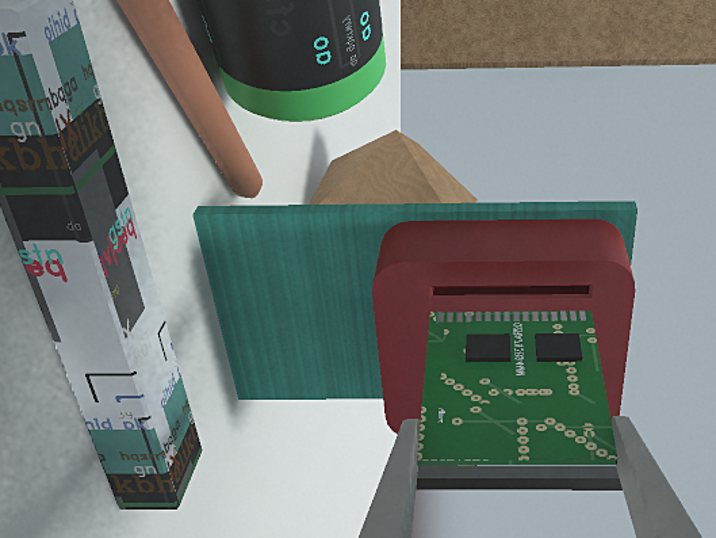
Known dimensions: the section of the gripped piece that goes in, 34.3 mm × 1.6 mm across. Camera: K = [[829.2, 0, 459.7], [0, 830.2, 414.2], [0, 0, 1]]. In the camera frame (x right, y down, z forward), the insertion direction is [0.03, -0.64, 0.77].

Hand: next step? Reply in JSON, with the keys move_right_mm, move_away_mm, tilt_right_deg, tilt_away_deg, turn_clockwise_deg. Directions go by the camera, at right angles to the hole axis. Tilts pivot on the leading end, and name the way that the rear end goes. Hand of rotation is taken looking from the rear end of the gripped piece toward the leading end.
{"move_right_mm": 0.2, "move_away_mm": 0.0, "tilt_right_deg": 0, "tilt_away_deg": -1, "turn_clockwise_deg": 0}

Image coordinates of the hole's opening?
(510, 292)

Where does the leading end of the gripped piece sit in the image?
(510, 313)

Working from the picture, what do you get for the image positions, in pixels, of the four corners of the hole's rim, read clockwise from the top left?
(432, 288), (589, 287), (589, 295), (432, 296)

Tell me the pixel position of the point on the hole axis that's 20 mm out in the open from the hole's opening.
(512, 343)

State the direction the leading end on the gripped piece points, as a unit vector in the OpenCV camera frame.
[0.02, -0.65, 0.76]

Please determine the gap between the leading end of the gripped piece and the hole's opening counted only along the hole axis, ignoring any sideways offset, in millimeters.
9 mm

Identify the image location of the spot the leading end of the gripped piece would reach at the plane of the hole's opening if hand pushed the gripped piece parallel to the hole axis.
(509, 292)

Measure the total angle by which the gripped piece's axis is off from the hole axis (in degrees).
1°
